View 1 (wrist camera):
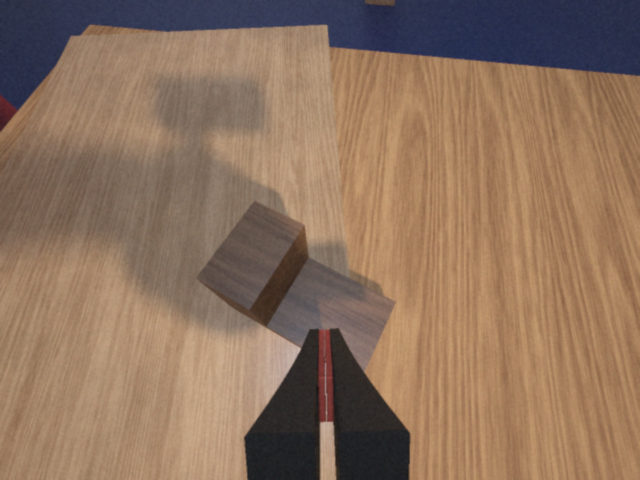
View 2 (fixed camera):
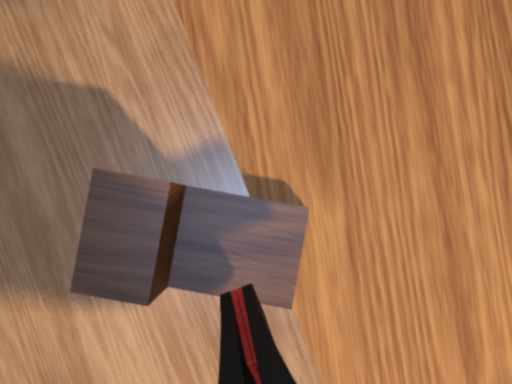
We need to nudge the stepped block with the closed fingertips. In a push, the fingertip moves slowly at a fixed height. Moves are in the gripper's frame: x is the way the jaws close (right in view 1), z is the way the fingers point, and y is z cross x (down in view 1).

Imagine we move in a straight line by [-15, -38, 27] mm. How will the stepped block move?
It slides, and turns counterclockwise by about 15° (seen from above).

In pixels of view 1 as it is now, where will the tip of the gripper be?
[291, 248]

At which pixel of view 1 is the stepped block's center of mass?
[287, 287]

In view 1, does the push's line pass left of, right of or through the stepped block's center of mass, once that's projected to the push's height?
Right of it
